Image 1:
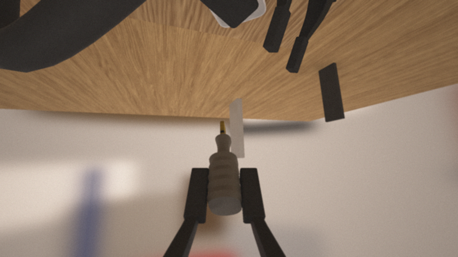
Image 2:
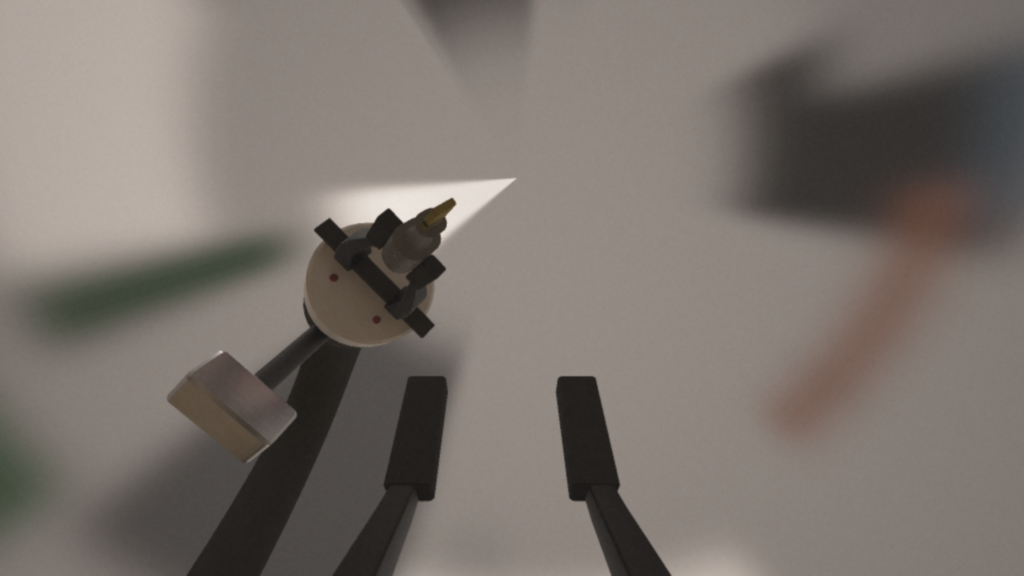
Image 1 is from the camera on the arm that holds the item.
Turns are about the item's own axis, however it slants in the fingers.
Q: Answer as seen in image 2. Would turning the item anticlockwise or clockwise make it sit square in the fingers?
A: Anticlockwise

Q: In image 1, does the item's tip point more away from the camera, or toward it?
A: Away

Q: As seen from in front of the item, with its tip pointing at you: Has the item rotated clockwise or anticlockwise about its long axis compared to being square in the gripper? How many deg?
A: 10° clockwise

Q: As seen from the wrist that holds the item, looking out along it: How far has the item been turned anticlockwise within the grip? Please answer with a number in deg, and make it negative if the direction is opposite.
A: 10
